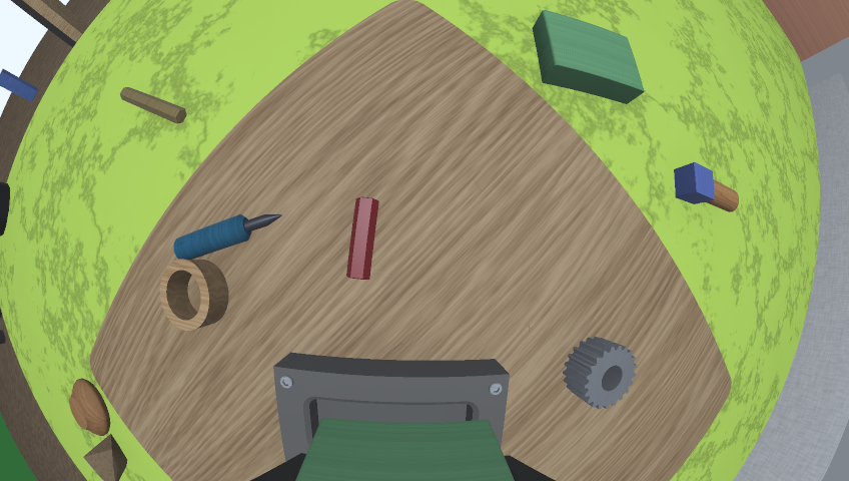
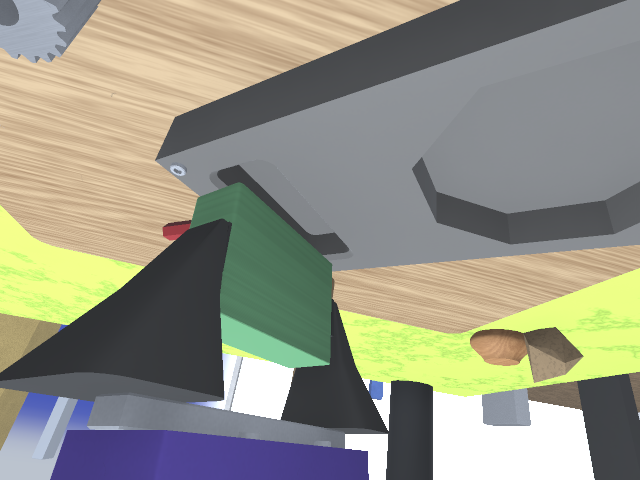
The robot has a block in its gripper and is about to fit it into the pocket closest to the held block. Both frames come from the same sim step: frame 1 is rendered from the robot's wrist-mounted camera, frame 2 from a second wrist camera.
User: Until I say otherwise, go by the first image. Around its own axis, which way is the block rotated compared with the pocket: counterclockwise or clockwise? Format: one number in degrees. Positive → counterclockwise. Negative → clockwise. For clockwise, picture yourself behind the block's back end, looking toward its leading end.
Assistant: 1
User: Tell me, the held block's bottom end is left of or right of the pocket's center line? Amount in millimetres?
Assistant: Right, 6 mm
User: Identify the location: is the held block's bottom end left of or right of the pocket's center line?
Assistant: Right
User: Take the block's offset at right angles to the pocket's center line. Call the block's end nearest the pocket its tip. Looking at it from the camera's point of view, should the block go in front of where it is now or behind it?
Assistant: behind
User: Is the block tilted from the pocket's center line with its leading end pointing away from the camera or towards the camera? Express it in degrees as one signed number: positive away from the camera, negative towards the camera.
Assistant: -7
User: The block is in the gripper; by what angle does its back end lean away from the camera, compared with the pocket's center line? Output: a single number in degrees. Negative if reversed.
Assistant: 7
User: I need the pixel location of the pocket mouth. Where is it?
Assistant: (390, 431)
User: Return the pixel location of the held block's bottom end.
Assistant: (405, 441)
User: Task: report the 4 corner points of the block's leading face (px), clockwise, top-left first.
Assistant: (320, 416), (489, 418), (484, 455), (326, 453)
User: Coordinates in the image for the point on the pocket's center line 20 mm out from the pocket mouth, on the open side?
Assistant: (388, 461)
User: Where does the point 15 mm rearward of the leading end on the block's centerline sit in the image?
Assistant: (405, 469)
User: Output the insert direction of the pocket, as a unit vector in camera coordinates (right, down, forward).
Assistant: [-0.07, 0.07, 1.00]
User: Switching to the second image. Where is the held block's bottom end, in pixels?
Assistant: (273, 235)
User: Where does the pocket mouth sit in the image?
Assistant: (290, 221)
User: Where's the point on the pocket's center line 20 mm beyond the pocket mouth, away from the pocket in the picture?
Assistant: (280, 268)
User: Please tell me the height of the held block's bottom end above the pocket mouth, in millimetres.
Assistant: 9 mm
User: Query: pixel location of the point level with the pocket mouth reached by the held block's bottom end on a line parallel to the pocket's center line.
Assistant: (278, 214)
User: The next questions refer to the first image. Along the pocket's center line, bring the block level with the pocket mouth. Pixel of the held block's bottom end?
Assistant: (404, 428)
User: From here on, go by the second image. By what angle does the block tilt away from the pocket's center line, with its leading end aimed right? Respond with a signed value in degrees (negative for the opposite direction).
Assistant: -6
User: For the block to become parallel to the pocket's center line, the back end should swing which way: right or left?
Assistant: Left
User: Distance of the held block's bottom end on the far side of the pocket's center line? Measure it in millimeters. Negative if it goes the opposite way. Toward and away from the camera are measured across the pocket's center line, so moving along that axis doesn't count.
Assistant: -3
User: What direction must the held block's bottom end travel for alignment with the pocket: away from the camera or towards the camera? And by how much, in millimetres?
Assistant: Away, 3 mm
